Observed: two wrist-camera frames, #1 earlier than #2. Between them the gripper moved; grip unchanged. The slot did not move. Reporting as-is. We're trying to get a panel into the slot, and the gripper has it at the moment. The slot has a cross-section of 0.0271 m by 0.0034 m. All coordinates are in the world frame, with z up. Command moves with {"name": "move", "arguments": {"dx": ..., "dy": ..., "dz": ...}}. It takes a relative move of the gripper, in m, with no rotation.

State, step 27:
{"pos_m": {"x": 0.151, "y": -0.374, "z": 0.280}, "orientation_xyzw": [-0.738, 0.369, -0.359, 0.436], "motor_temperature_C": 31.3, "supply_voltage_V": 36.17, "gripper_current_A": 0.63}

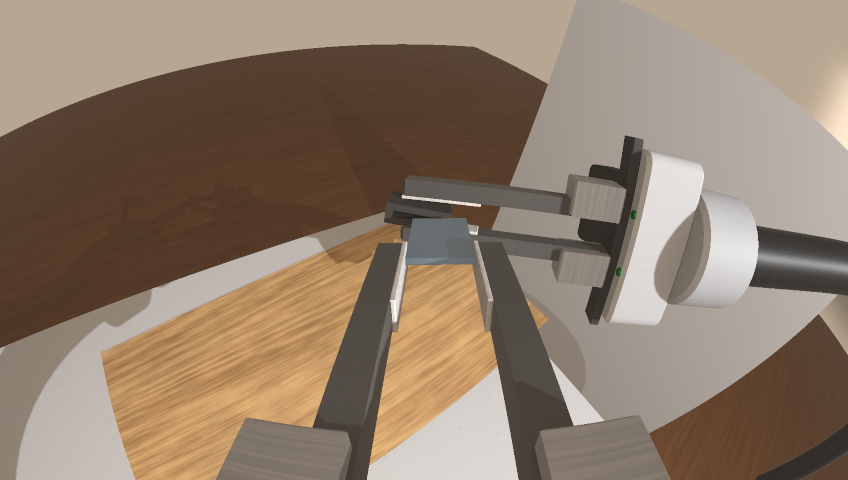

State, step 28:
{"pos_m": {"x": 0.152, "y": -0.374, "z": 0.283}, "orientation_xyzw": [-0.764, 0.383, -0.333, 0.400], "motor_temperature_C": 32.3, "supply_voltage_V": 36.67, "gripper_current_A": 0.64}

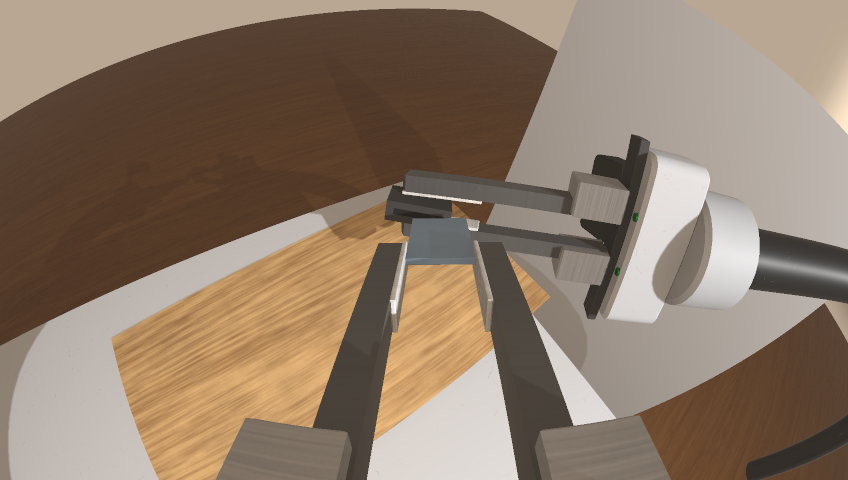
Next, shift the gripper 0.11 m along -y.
{"name": "move", "arguments": {"dx": 0.000, "dy": -0.110, "dz": 0.000}}
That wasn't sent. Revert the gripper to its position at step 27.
{"name": "move", "arguments": {"dx": -0.001, "dy": 0.000, "dz": -0.003}}
